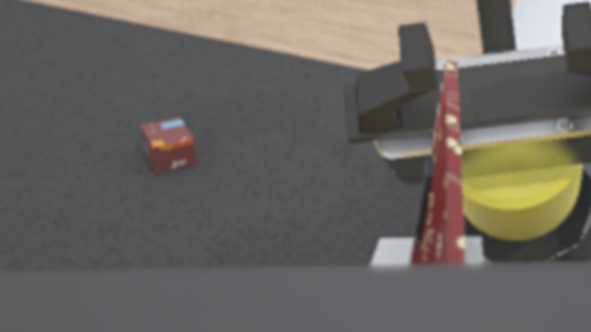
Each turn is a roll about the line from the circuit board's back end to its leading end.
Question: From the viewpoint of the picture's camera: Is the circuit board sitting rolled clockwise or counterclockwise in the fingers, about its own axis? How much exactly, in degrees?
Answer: clockwise, 11°
